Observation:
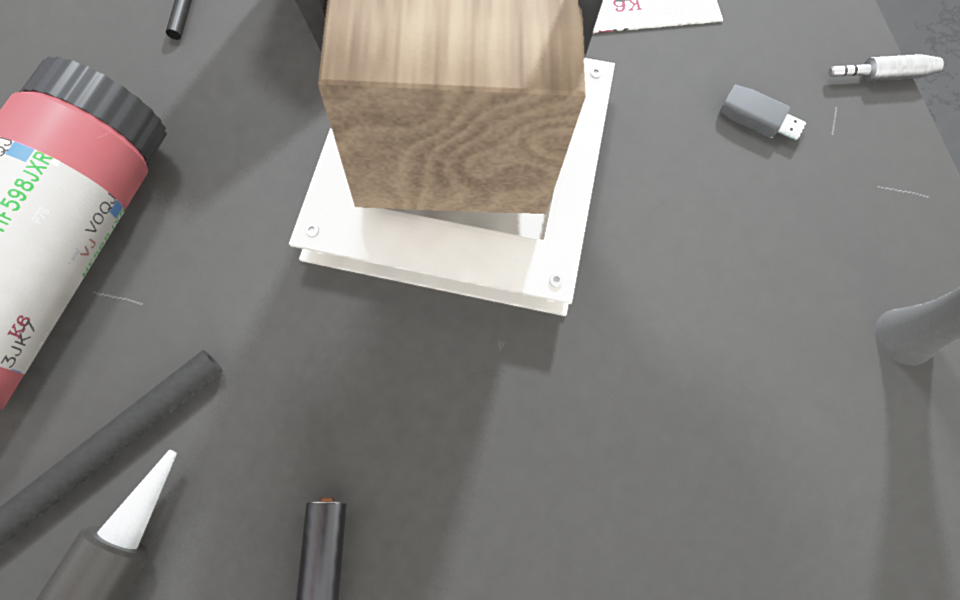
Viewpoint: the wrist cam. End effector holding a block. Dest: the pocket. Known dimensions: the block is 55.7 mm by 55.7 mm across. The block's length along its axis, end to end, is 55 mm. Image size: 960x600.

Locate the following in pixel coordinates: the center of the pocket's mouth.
[471, 142]

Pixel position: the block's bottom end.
[453, 130]

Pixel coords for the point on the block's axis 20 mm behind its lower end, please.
[454, 88]

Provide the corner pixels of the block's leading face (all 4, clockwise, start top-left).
[370, 54], [539, 62], [543, 213], [357, 206]

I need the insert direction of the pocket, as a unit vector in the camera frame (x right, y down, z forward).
[-0.01, 0.34, 0.94]

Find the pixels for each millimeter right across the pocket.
3.2

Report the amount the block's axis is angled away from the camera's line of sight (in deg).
35

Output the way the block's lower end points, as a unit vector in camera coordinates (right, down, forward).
[-0.06, 0.32, 0.94]

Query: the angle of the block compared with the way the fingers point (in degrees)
5

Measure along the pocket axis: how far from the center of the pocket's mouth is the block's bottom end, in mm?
4.8 mm

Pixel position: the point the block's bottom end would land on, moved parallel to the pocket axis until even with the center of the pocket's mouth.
[453, 139]

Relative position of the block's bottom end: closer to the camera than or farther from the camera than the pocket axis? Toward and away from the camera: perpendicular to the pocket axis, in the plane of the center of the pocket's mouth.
farther

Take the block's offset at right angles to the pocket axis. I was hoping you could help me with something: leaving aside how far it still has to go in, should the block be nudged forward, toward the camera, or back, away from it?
forward

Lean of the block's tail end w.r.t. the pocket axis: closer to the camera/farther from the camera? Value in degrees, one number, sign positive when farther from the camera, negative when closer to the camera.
-1

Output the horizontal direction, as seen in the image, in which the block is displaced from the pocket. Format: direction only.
left

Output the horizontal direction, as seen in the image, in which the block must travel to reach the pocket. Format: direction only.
right

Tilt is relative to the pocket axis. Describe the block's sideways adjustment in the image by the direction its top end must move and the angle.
Left, 3°

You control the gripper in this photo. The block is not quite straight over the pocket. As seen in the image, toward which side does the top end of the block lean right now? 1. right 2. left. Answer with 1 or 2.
1

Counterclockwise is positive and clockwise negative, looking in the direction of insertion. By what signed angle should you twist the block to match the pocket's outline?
-12°

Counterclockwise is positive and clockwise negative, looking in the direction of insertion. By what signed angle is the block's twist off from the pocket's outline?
+12°
